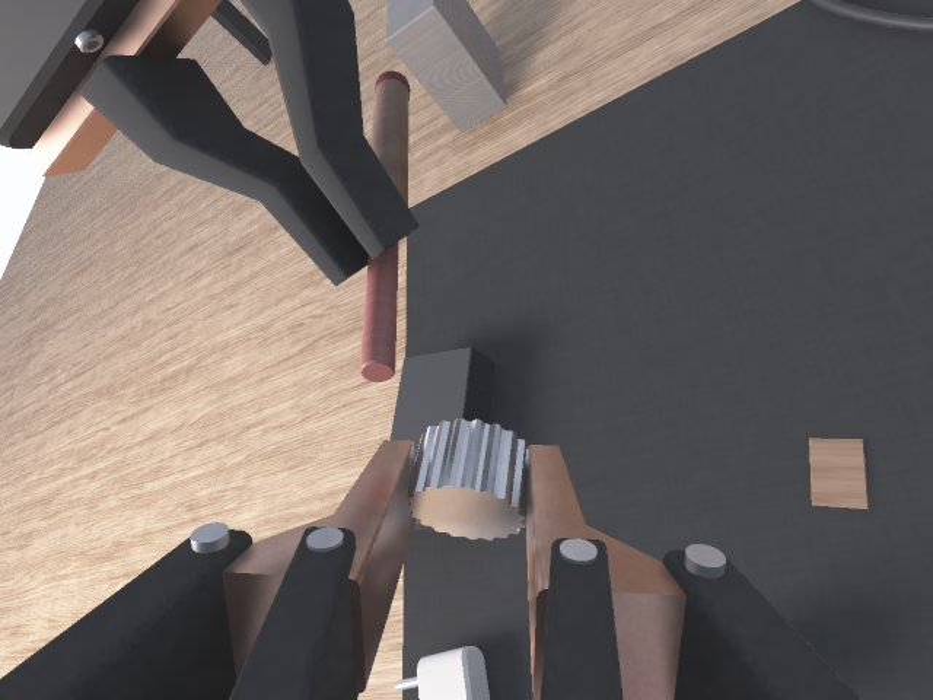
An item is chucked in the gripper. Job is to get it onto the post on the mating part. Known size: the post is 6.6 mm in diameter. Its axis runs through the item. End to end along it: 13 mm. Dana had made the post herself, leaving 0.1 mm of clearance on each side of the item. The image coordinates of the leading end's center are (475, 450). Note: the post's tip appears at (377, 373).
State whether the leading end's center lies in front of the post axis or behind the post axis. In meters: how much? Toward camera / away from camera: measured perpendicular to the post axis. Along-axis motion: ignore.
behind, 0.0130 m

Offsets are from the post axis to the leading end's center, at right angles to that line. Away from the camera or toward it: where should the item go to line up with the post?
Toward it

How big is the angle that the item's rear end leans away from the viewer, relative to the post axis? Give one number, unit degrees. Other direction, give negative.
1

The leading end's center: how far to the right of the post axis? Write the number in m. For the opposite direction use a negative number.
0.0184

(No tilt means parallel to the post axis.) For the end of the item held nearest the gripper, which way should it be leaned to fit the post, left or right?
right

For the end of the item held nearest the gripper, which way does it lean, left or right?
left
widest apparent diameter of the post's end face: 31 px
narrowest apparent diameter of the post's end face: 19 px
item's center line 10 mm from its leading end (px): (468, 497)
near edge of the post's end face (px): (376, 363)
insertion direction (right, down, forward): [-0.06, -0.76, 0.65]
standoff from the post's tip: 0.0093 m
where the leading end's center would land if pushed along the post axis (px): (472, 410)
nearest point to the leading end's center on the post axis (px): (375, 414)
